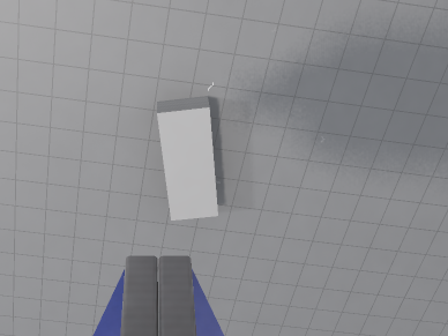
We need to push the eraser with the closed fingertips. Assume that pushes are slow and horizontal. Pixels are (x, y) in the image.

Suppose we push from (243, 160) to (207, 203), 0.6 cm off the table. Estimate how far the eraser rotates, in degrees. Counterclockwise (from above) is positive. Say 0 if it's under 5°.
-21
